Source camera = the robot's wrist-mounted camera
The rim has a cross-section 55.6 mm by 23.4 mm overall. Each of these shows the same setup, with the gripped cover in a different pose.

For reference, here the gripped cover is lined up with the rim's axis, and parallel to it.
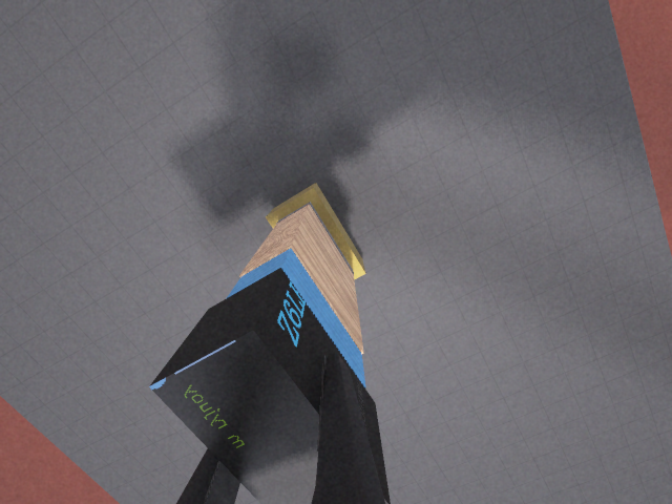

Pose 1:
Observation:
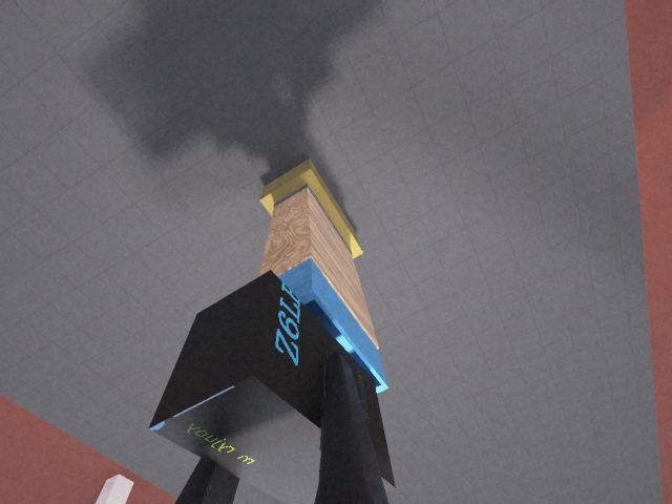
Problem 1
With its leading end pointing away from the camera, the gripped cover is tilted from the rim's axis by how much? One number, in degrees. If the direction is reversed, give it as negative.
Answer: -4.0

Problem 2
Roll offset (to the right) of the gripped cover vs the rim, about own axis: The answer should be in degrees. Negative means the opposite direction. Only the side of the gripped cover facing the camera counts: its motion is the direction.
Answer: -2.4

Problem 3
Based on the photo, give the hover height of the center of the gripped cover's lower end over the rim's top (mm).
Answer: 4.5

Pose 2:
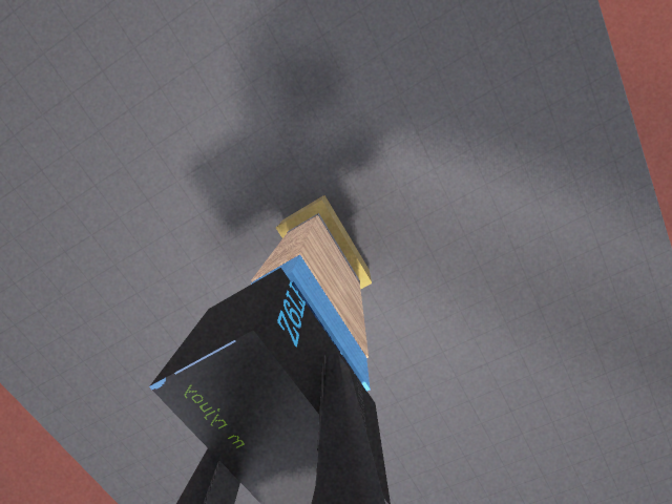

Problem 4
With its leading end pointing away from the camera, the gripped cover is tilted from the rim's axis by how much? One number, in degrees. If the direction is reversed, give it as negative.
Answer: -2.0

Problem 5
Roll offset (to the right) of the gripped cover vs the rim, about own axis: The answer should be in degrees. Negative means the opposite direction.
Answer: 0.0

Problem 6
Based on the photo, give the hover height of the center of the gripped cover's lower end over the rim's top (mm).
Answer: 11.6

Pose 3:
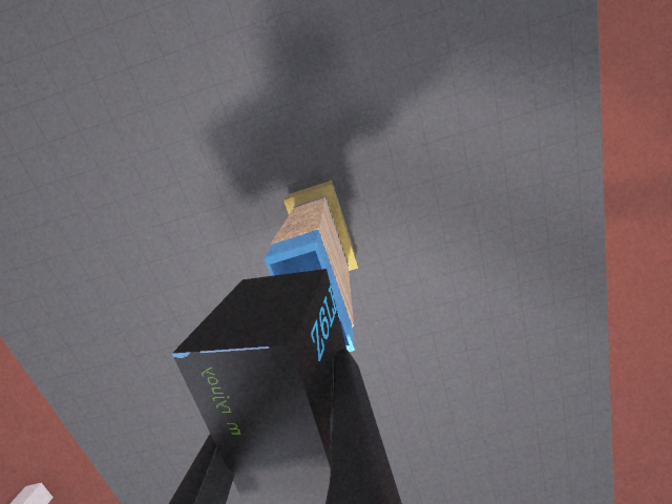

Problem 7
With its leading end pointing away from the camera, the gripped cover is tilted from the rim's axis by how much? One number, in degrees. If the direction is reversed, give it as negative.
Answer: -5.5

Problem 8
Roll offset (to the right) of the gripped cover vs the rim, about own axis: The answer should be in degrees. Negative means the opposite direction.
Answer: 5.5

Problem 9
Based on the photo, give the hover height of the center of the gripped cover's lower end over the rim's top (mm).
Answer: 38.3

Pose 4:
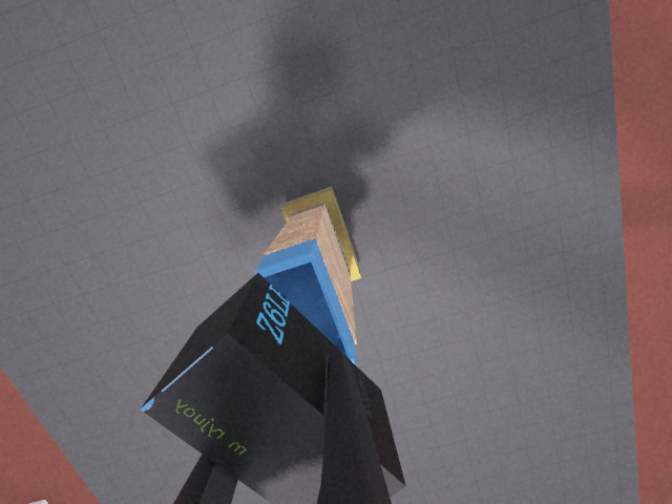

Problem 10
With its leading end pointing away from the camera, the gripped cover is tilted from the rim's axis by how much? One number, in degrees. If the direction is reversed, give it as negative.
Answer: 0.6

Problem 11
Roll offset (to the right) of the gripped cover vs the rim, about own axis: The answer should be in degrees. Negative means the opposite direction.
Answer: -22.5

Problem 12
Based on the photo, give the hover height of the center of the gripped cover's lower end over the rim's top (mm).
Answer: 22.9
